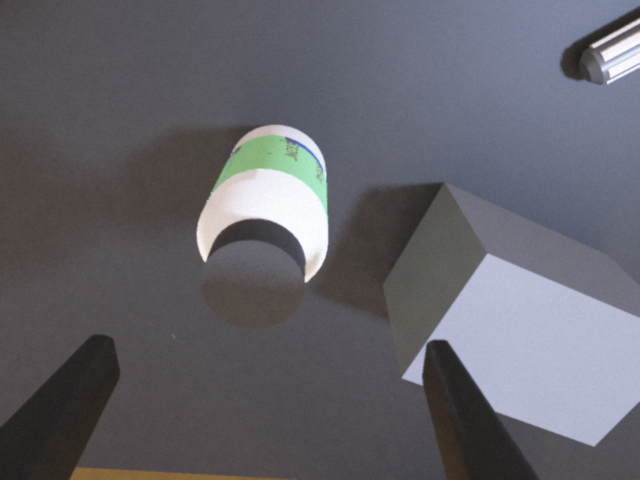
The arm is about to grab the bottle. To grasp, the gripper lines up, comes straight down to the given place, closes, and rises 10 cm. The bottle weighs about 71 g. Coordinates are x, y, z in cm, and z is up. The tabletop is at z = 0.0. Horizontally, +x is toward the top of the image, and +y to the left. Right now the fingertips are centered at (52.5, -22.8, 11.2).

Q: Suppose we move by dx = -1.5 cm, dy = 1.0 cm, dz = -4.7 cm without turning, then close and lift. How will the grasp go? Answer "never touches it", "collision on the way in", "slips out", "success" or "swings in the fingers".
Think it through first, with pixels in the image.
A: Open fingertips: (144, 296) and (362, 299)
Their height above the table: 6.5 cm
Way in: clear.
The fingers overlap it by 2.3 cm from their tips.
They meet a corner or a slope.
That's too steep for friction to hold.
Answer: slips out
